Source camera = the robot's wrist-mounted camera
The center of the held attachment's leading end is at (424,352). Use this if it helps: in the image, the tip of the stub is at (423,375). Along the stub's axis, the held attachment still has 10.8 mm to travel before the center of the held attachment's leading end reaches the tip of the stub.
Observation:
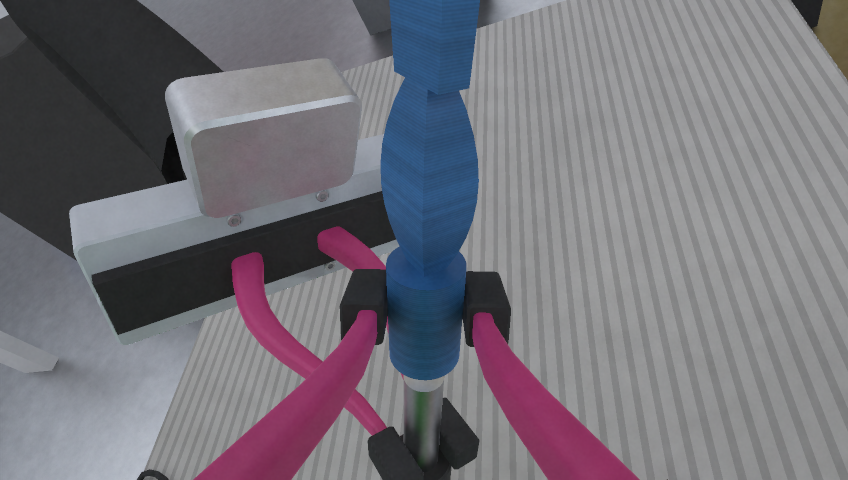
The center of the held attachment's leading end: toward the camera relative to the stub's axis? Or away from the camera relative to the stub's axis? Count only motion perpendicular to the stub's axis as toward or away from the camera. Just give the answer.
Toward
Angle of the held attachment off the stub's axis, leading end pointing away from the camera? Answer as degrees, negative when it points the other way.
-0.6
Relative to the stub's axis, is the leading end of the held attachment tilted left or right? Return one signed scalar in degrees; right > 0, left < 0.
+0.6
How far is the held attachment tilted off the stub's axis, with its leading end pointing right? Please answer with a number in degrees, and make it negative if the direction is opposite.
+0.6
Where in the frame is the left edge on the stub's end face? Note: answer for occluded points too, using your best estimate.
(403,374)
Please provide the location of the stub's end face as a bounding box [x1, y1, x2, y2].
[403, 359, 444, 392]
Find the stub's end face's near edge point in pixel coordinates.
(423,392)
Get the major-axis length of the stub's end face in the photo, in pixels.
41 px
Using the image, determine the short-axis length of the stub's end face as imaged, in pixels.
33 px
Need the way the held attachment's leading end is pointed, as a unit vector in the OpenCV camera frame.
[-0.01, 0.82, 0.58]
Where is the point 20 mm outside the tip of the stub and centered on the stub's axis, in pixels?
(426,311)
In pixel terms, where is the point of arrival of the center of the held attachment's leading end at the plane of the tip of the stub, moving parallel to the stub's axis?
(423,385)
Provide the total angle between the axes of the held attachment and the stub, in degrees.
0.9 deg
